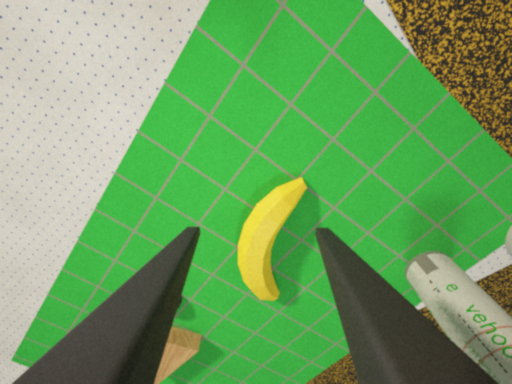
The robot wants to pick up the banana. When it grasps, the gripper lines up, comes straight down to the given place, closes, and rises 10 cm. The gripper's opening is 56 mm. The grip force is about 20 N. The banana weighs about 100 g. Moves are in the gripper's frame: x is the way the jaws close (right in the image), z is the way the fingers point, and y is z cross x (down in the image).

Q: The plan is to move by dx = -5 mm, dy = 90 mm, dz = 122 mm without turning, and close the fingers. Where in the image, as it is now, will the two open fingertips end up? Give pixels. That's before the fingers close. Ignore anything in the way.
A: (226, 237) and (278, 237)

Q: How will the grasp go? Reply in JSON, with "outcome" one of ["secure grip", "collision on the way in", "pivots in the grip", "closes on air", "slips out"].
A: {"outcome": "secure grip"}
